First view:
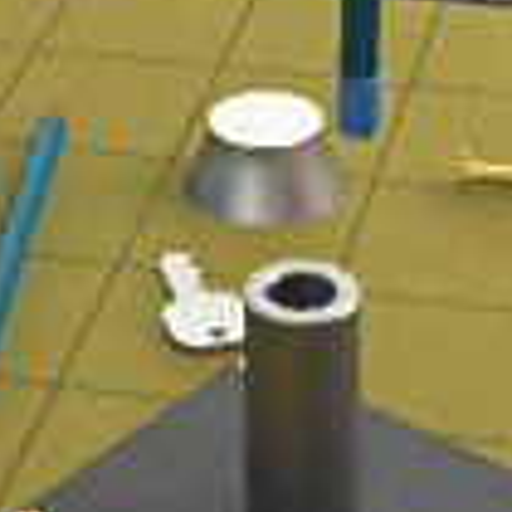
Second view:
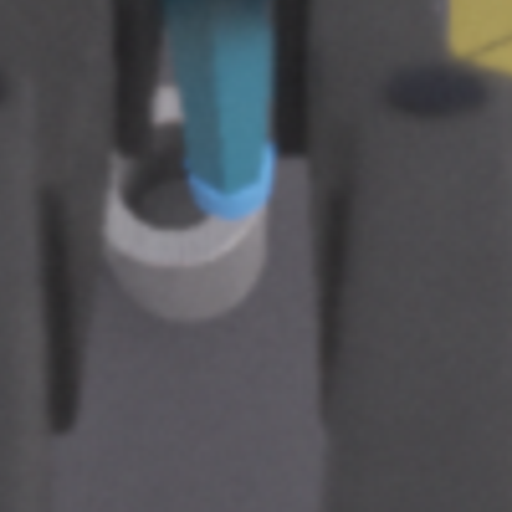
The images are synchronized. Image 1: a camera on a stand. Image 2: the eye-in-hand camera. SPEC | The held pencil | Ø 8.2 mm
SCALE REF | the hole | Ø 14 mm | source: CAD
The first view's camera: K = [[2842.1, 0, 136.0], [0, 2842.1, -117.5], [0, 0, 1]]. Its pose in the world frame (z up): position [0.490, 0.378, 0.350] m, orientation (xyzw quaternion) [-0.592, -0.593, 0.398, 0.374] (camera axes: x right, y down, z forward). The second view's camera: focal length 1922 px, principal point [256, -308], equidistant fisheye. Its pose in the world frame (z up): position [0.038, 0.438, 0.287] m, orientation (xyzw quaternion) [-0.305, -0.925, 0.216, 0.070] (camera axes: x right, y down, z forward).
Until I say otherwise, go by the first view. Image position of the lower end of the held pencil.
[358, 131]

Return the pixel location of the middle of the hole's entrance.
[301, 290]

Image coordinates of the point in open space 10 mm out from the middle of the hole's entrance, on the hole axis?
[301, 245]

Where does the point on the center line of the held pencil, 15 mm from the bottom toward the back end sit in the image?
[360, 61]

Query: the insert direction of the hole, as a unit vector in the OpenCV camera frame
[0.03, 0.91, 0.40]

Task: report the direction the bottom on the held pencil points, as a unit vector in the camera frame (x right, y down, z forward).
[0.01, 0.91, 0.41]

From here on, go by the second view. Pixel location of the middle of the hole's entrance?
[171, 175]

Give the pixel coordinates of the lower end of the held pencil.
[230, 182]

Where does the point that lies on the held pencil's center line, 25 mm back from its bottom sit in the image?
[227, 132]

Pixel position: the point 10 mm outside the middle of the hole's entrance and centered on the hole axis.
[168, 158]

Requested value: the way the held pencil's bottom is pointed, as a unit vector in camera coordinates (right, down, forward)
[0.00, 0.43, 0.90]

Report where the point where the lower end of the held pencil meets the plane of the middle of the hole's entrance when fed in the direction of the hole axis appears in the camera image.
[234, 238]

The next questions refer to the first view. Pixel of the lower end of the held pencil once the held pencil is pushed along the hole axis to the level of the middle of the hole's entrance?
[357, 285]

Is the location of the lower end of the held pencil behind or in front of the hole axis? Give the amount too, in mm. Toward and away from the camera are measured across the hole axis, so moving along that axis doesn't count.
behind, 2 mm

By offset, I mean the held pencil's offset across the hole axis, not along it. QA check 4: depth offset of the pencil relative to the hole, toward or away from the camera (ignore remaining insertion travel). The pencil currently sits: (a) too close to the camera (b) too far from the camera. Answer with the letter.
b

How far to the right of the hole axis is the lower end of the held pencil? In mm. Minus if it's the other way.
11

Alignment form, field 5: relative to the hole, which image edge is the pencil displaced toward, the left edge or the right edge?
Right edge

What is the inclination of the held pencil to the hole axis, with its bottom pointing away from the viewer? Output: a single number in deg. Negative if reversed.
0
